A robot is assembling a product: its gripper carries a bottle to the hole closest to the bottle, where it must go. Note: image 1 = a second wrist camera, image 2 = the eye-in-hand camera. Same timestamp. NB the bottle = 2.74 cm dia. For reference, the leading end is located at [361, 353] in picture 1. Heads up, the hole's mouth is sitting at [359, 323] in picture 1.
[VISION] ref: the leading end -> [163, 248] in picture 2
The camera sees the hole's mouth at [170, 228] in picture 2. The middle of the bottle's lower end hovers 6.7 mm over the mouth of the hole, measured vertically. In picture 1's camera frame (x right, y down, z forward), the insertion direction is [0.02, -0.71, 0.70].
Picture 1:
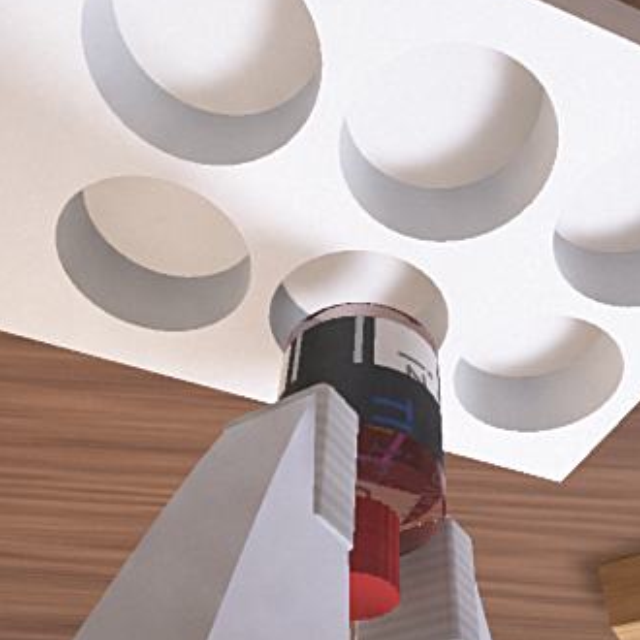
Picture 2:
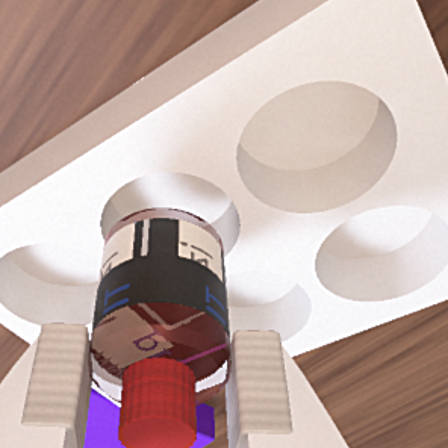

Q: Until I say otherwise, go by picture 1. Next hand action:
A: It's lined up and straight, so slide it straight in.
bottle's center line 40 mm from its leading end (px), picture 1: [352, 548]
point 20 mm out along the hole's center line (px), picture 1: [355, 403]
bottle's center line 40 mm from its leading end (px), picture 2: [158, 399]
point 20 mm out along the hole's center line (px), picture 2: [168, 291]
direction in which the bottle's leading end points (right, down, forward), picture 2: [0.02, -0.71, 0.71]
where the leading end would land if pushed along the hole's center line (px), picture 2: [164, 228]
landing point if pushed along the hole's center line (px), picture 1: [362, 328]
